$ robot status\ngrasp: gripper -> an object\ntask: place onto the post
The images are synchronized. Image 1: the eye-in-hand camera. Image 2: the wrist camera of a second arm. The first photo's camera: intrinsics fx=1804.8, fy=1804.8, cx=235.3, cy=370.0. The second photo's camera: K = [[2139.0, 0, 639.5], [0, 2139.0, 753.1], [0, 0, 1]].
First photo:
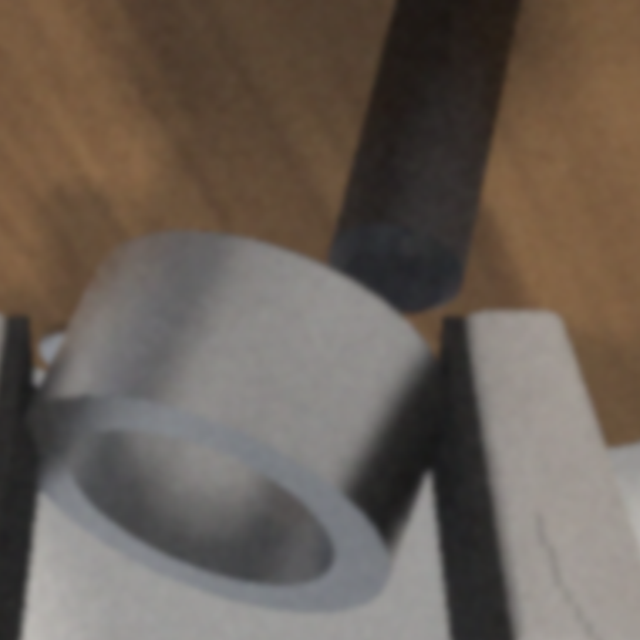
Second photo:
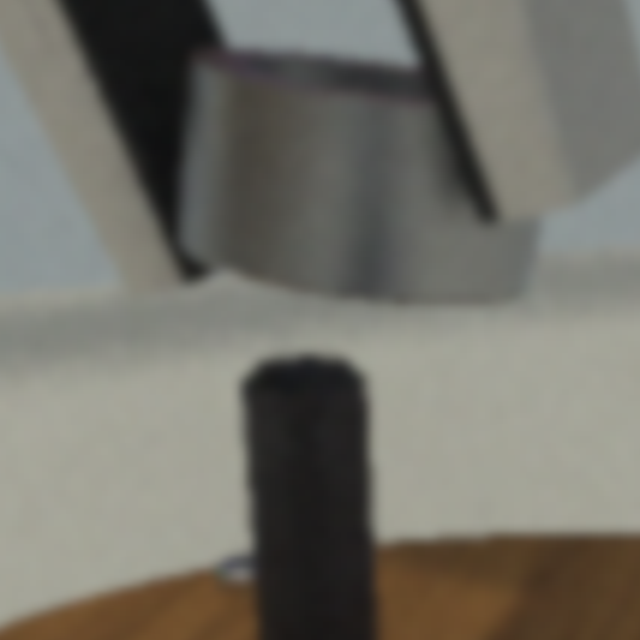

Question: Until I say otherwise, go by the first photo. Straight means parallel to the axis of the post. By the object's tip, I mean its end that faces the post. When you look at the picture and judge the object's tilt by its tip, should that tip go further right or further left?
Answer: The tip should go further left.
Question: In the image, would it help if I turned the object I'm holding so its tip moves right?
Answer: No
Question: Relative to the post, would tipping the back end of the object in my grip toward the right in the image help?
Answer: Yes
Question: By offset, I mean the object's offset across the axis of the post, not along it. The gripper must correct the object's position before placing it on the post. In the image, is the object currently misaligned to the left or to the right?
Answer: To the left
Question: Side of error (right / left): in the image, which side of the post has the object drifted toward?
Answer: Left
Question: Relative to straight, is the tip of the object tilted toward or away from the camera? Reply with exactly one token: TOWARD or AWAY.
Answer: TOWARD
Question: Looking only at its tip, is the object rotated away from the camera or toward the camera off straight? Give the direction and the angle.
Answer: Toward the camera, 4°
